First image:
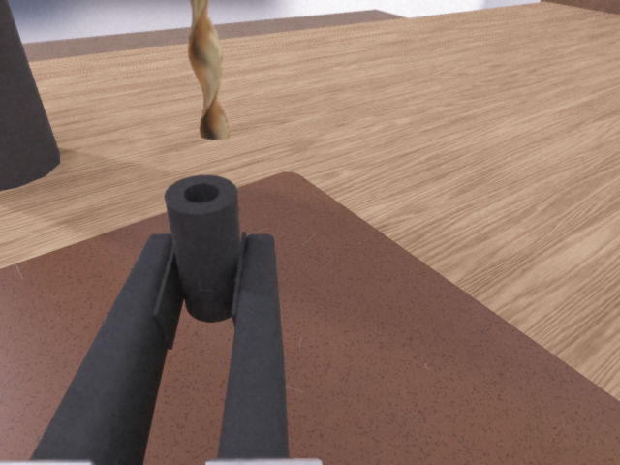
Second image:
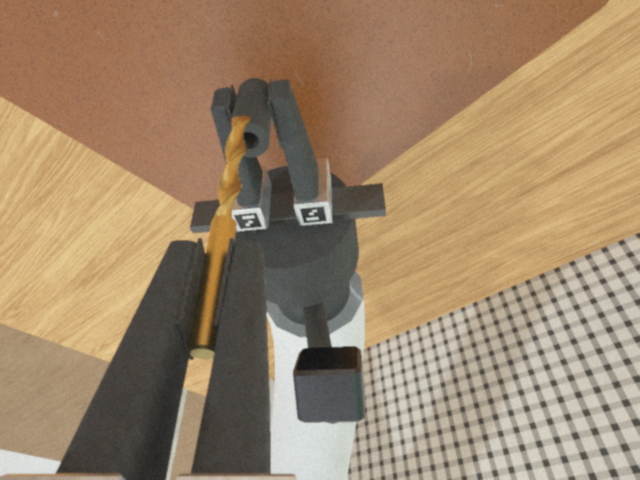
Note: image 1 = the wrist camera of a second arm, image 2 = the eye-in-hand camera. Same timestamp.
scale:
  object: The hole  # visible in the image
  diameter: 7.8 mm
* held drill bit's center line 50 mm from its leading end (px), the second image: [223, 230]
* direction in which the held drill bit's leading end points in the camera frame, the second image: [-0.01, -0.78, 0.63]
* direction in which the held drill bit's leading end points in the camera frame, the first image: [-0.03, 0.74, 0.67]

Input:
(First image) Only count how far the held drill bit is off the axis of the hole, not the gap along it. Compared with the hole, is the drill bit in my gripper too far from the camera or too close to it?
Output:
It's too far from the camera.

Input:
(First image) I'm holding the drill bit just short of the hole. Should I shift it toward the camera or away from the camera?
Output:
I should shift it toward the camera.
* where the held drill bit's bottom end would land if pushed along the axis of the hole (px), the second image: [243, 108]
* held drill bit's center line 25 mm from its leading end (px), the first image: [201, 21]
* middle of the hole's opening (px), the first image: [201, 193]

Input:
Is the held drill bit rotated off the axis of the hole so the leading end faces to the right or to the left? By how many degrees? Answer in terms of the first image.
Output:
right, 1°
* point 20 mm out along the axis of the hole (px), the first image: [190, 104]
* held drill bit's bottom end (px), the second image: [241, 119]
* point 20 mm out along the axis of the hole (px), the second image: [243, 173]

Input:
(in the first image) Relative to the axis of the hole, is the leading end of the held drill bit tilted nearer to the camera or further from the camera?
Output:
further

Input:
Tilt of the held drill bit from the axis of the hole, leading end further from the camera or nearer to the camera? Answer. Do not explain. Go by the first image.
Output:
further
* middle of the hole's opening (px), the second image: [248, 140]
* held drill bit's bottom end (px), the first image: [215, 136]
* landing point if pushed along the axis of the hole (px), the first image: [217, 163]

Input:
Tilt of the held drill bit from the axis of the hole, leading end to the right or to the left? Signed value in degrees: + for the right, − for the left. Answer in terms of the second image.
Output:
-1

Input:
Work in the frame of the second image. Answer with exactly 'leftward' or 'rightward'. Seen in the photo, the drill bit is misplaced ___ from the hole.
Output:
leftward
